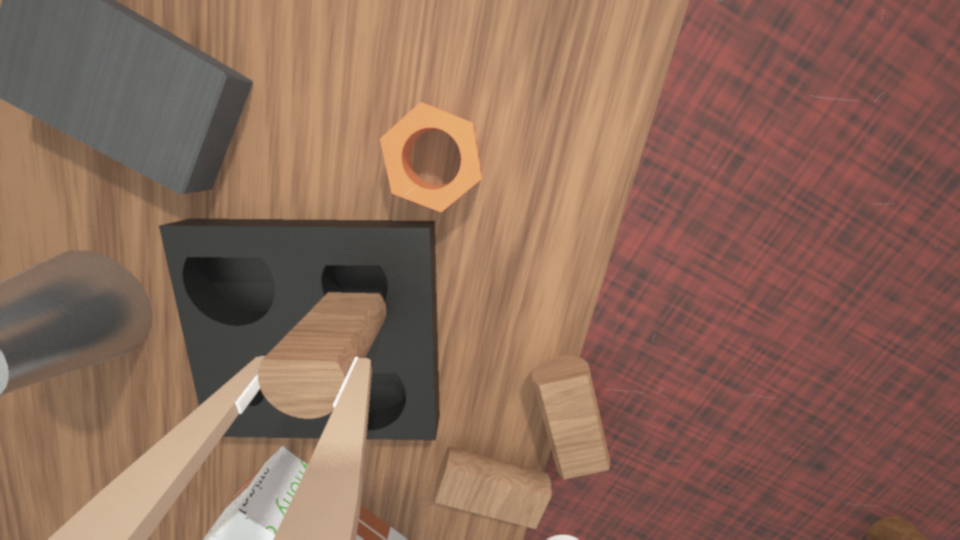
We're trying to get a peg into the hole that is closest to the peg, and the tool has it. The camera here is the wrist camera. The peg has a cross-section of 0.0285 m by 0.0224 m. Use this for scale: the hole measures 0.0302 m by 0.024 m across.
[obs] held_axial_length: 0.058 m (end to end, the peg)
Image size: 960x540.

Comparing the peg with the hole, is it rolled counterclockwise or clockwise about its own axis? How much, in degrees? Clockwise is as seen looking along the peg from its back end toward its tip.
clockwise, 1°
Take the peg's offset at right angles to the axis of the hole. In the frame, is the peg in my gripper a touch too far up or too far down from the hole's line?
down
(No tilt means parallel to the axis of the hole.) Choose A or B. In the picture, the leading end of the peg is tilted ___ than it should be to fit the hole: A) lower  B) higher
B
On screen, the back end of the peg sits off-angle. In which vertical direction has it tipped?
Down
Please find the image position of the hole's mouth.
x=354, y=285
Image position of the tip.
x=355, y=309
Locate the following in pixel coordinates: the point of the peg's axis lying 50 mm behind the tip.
x=311, y=369
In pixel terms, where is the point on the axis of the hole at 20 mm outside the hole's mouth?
x=338, y=300
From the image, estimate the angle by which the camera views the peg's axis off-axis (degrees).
30°
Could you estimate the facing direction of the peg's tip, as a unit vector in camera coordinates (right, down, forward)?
[0.01, -0.32, 0.95]
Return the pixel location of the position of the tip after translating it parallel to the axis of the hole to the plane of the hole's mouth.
x=356, y=308
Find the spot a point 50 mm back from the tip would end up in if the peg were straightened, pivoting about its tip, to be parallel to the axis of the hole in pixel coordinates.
x=309, y=364
